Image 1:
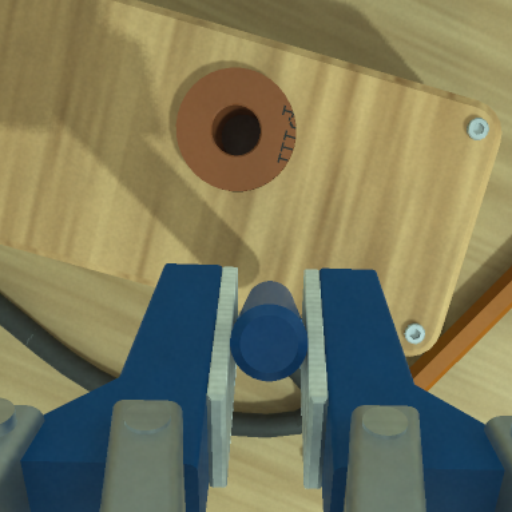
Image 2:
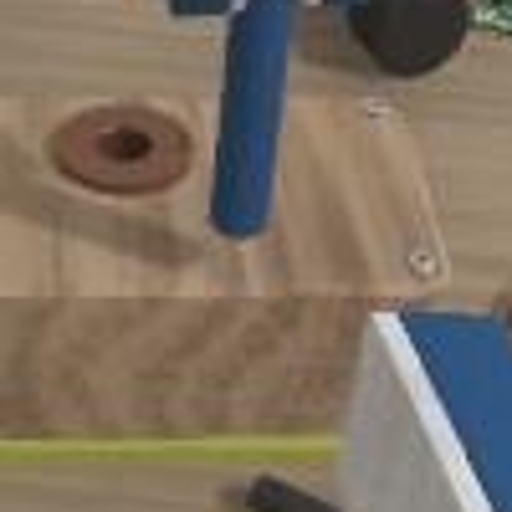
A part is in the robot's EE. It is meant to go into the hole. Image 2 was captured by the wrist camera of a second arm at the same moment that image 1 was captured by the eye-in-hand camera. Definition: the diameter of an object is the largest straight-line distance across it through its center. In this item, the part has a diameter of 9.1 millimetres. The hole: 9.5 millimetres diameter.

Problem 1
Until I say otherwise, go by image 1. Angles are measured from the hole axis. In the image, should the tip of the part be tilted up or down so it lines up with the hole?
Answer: up
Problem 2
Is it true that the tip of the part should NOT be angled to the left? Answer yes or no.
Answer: yes
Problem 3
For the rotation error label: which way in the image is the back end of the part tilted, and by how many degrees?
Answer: Right, 3°
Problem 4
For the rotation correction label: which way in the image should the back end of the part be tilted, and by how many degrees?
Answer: Left, 3°
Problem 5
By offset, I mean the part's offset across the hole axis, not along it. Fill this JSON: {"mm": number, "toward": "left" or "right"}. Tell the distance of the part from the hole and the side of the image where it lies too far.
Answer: {"mm": 6.6, "toward": "right"}
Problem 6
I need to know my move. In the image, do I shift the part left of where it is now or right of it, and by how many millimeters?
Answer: Left of it, 6.6 mm
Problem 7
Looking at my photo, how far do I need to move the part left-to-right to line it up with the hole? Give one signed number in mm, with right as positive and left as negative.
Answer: -6.6 mm
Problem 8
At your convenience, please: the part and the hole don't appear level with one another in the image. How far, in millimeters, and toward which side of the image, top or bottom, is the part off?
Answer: Toward the bottom, 33.0 mm
